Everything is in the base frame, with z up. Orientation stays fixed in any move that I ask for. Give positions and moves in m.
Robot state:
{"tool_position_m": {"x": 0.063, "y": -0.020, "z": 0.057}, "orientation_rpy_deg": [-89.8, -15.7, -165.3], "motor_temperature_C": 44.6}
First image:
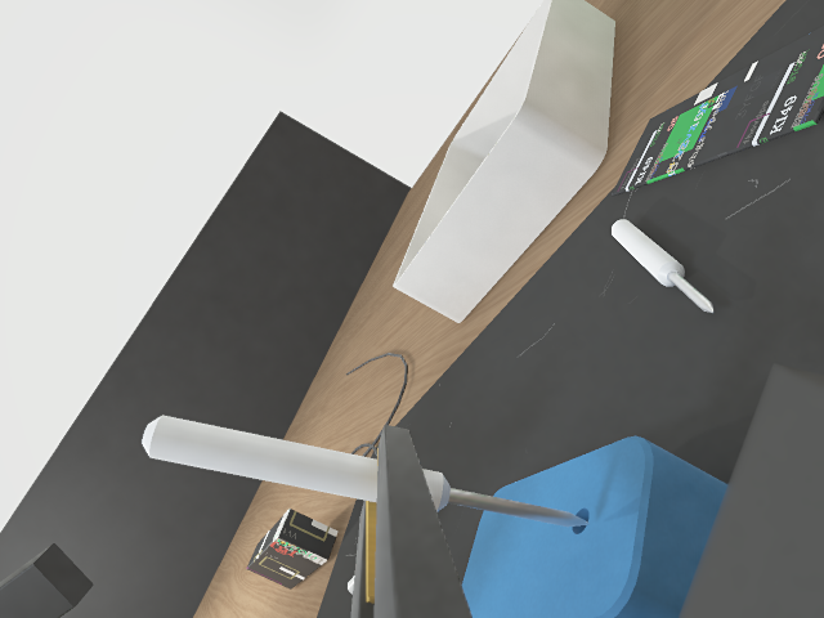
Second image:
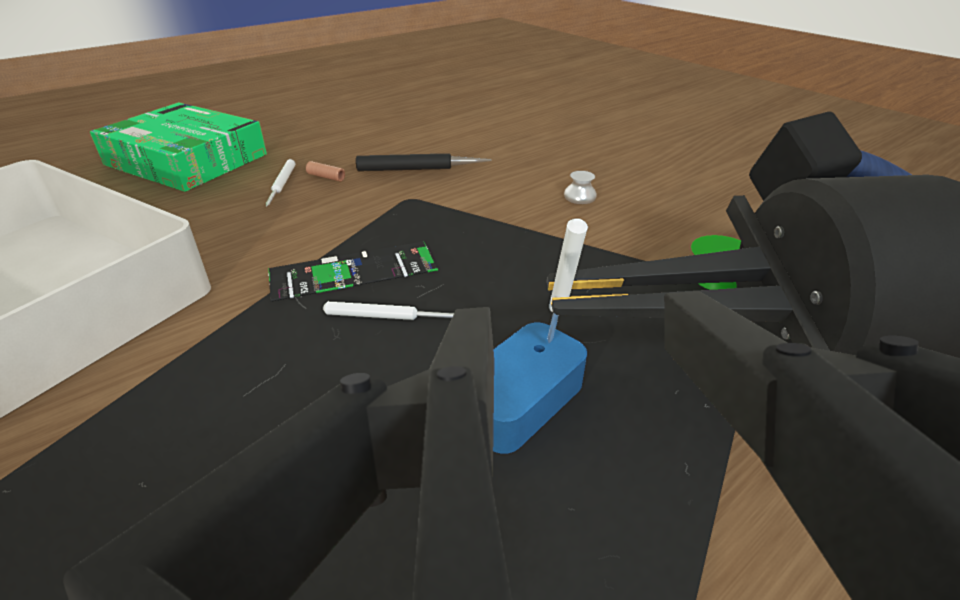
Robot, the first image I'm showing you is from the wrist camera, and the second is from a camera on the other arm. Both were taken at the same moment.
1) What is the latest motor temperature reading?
44.6 C
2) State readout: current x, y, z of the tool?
{"x": 0.063, "y": -0.020, "z": 0.057}
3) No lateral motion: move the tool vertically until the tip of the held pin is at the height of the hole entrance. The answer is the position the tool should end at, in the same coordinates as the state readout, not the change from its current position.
{"x": 0.063, "y": -0.020, "z": 0.056}
